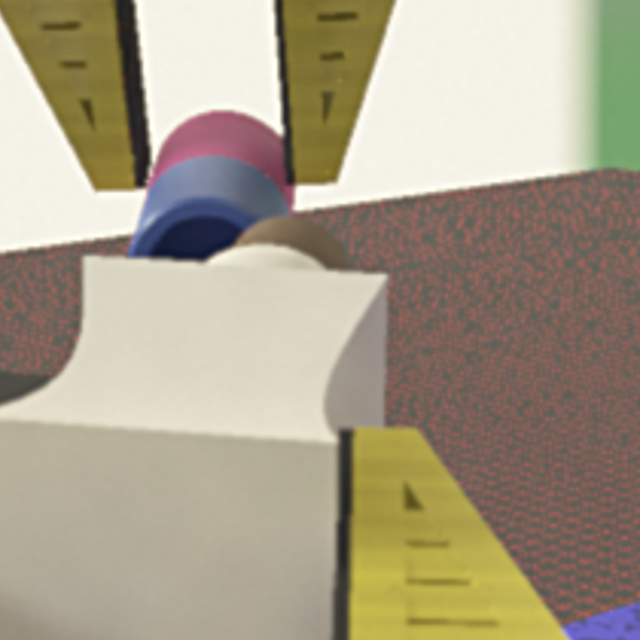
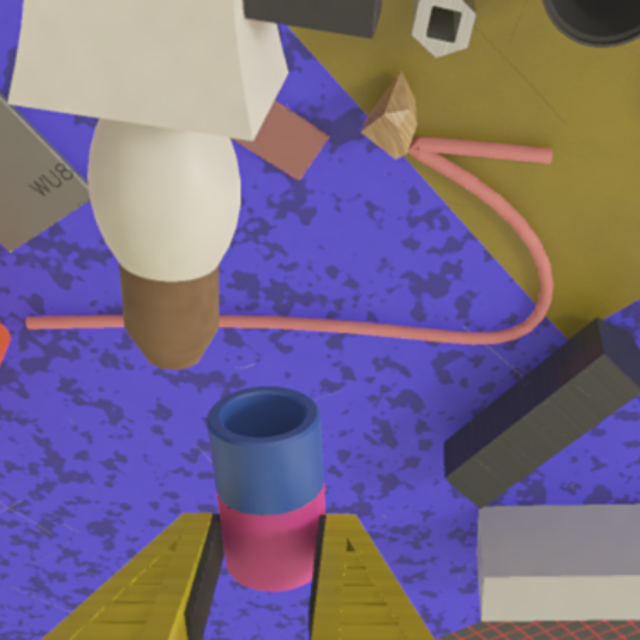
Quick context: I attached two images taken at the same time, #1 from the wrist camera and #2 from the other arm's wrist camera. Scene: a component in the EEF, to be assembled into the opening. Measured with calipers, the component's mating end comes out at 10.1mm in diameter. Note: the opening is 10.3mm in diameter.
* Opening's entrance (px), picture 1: (207, 273)
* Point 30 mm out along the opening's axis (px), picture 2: (241, 168)
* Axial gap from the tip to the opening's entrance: 11.1 mm
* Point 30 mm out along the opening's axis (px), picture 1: (176, 433)
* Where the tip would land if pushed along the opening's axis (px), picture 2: (186, 437)
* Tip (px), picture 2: (173, 355)
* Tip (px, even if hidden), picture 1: (297, 259)

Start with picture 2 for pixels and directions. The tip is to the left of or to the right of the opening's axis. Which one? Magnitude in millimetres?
9.5 mm left
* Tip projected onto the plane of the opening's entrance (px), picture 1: (301, 209)
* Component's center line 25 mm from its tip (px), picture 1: (244, 381)
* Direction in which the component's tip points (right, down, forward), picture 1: [0.10, -0.42, 0.90]

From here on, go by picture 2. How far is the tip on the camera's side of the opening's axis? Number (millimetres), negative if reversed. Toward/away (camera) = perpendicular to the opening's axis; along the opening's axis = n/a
3.8

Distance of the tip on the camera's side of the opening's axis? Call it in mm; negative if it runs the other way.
3.8
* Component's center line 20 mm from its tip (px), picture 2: (165, 179)
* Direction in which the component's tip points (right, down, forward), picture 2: [-0.13, 0.75, 0.65]

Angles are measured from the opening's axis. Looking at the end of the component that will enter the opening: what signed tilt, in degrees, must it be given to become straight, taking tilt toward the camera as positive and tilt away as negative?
4°

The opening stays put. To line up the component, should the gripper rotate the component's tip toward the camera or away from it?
Rotate the tip 4° toward the camera.
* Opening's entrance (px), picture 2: (263, 413)

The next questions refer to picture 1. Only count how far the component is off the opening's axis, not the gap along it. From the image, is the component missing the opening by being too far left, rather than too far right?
No

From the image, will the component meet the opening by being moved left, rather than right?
Yes
